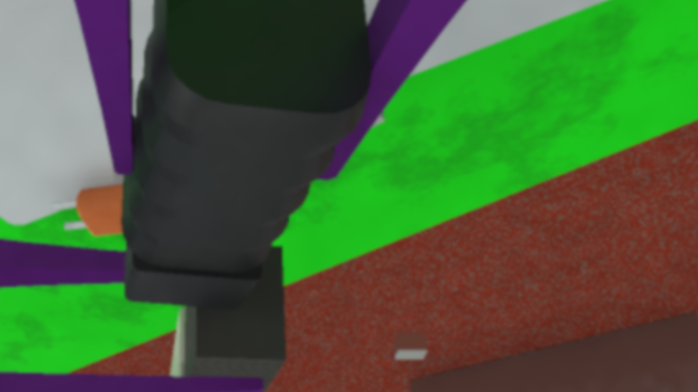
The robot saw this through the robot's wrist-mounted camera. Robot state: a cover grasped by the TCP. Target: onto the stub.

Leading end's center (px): [183, 236]
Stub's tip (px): [240, 300]
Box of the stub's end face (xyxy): [195, 243, 286, 360]
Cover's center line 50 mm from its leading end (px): [257, 50]
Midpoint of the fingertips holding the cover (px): [223, 164]
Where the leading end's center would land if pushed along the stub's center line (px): [181, 248]
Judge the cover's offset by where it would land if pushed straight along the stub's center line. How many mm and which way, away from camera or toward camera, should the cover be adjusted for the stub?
8.2 mm toward the camera.
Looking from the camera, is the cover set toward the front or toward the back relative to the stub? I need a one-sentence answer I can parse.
It is set toward the back.
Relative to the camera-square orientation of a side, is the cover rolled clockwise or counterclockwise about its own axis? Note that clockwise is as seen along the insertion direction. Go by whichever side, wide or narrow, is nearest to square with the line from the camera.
Counterclockwise
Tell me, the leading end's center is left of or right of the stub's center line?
Left
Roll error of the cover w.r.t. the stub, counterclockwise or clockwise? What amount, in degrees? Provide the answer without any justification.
0 deg
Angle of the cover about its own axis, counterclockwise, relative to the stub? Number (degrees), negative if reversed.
0
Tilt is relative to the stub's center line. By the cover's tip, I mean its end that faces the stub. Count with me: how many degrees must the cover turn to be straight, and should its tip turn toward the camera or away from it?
2 degrees, away from the camera.
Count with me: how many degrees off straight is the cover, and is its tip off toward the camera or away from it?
2 degrees, toward the camera.
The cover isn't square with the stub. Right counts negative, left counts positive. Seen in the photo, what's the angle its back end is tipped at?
-7°
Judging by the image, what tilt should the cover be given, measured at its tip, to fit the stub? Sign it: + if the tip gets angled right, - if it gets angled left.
7°
